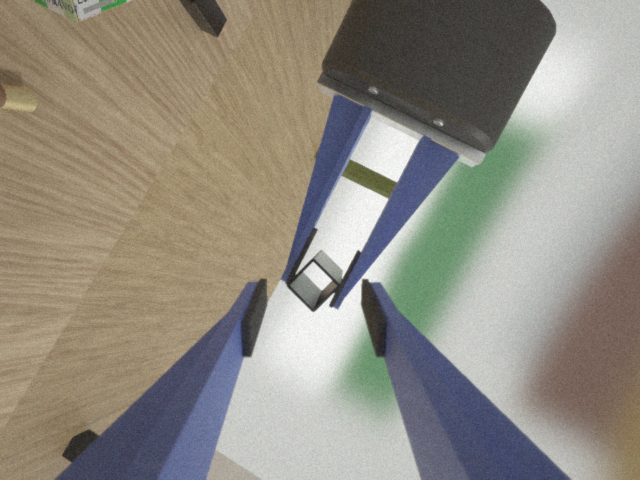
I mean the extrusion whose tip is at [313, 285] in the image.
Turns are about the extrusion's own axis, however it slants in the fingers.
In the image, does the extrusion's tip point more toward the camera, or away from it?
toward
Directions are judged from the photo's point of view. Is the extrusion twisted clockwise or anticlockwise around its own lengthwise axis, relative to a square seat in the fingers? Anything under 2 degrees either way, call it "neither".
clockwise
